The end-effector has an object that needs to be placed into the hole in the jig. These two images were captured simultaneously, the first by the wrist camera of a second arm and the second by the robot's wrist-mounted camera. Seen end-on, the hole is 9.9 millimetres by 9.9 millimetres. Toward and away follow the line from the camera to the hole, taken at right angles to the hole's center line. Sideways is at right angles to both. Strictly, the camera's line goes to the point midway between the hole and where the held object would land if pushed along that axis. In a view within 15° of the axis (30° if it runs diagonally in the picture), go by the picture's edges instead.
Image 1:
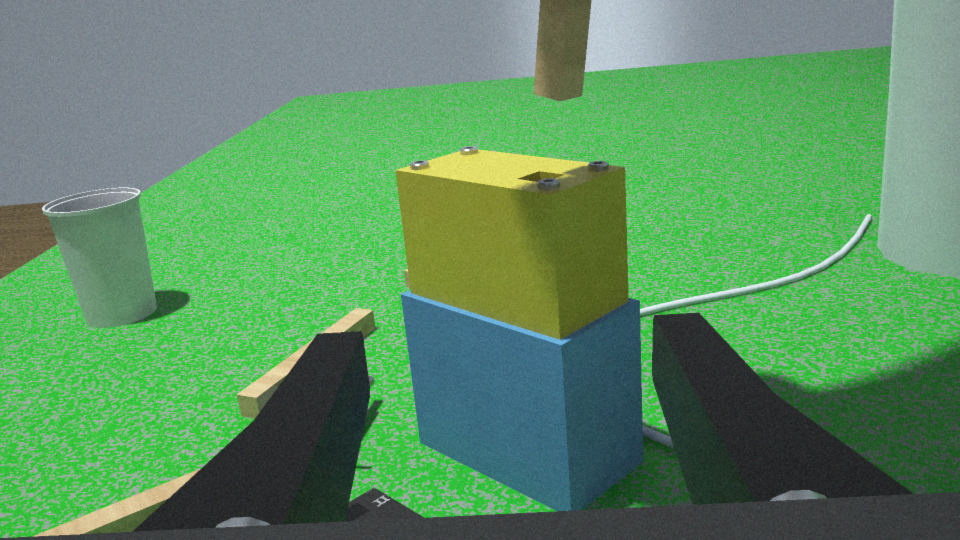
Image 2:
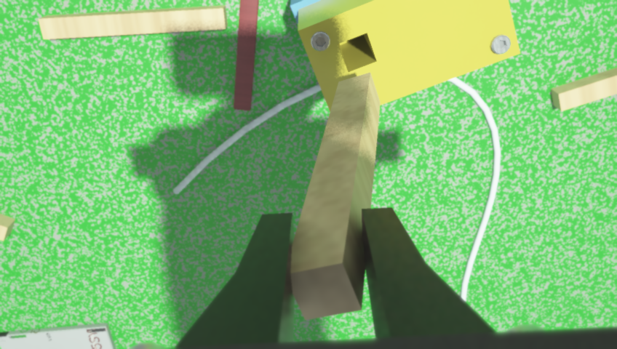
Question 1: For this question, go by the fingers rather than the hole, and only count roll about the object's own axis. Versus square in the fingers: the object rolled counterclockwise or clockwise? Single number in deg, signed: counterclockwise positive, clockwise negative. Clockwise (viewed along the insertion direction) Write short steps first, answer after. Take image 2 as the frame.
Across its tip, its midline runs from [343, 96] to [375, 87]
Square in the fingers, that would run from [343, 92] to [376, 91]
So it's rolled about 17° counterclockwise
Answer: 17
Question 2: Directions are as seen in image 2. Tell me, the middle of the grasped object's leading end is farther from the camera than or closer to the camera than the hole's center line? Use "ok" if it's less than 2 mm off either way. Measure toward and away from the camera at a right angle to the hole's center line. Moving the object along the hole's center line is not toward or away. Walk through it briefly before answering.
Image 2: tip at [359, 92], hole at [357, 52]
Image 1: tip at [557, 95], hole at [541, 176]
Let g be the gap along the axis, d the offset away from image 2's camera, and s the offset to the right in image 2
s ≈ -3.4 mm
In image 2 it looks 10.6 mm out along the axis: 0.25 g + 0.97 d + 0.04 s = 10.6
In image 1 it looks 22.2 mm out along the axis: 0.97 g + 0.18 d + 0.16 s = 22.2
Solving: g = 22.5 mm, d = 5.3 mm
Answer: Farther
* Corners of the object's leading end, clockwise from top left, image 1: [533, 93], [556, 88], [582, 96], [559, 101]
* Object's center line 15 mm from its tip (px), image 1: [562, 39]
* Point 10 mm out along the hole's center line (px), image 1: [538, 142]
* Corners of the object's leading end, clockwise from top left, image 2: [338, 81], [370, 72], [380, 102], [349, 111]
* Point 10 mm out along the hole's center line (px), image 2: [360, 60]
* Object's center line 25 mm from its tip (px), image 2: [353, 127]
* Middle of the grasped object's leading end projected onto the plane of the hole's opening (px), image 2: [353, 71]
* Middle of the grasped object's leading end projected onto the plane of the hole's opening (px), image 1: [562, 173]
